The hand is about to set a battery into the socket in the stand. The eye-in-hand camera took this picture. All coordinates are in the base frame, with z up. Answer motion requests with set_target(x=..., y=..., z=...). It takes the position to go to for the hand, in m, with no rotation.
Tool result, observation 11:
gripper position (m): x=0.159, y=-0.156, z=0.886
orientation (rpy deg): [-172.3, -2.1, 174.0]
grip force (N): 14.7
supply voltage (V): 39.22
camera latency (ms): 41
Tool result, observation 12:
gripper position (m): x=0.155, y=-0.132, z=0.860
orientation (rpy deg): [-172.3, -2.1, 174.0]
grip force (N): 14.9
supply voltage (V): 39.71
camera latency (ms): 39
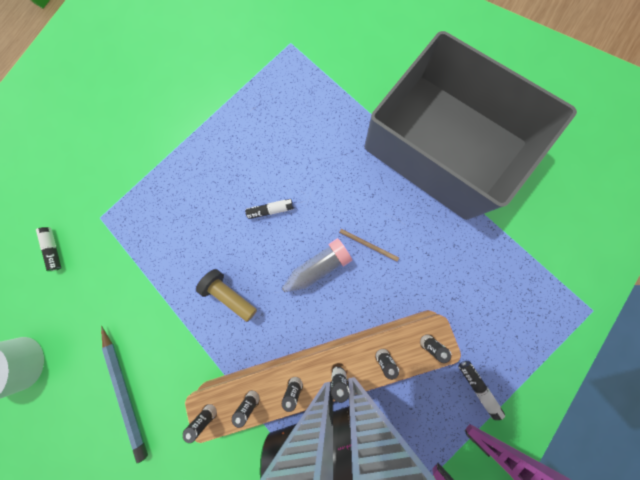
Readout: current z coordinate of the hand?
0.860 m
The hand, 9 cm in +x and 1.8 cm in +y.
set_target(x=0.245, y=-0.114, z=0.860)
